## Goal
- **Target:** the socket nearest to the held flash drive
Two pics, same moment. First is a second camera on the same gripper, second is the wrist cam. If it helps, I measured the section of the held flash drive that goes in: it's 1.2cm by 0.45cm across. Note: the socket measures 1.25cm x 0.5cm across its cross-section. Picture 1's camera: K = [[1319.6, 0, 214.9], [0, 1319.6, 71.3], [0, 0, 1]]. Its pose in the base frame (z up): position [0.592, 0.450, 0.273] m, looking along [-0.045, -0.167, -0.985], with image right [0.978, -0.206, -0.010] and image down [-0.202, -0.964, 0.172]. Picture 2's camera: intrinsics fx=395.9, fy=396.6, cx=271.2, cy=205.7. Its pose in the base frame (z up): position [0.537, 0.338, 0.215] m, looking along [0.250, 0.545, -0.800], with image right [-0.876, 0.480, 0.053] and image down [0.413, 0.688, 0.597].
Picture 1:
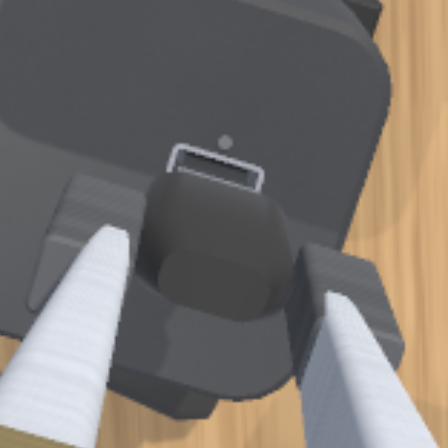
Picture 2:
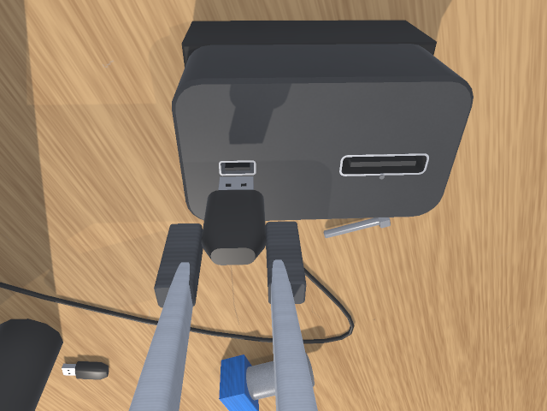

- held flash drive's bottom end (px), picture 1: [214, 193]
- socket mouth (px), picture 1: [214, 175]
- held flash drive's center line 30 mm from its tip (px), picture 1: [213, 261]
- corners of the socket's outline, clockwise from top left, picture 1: [178, 147], [260, 172], [250, 203], [168, 179]
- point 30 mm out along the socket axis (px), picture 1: [212, 236]
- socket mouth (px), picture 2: [237, 168]
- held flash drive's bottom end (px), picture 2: [236, 181]
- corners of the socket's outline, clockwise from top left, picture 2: [220, 162], [253, 162], [254, 173], [221, 174]
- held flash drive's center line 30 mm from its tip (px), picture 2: [234, 236]
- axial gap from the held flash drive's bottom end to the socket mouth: 9.4 mm
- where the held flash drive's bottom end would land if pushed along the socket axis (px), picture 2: [237, 167]
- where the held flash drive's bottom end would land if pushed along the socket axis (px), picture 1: [214, 176]

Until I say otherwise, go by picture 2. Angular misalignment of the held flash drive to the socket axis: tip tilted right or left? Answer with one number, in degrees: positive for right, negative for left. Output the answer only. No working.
1

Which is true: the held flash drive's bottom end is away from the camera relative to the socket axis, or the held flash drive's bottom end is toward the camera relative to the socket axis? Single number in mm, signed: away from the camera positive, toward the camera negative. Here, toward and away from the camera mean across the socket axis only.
-0.1

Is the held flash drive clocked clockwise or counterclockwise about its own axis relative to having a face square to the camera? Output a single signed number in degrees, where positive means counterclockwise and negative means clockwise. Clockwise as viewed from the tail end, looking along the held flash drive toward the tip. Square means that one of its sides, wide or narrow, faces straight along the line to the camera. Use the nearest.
5

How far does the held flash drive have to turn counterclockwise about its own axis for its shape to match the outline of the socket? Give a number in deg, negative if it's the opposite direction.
0
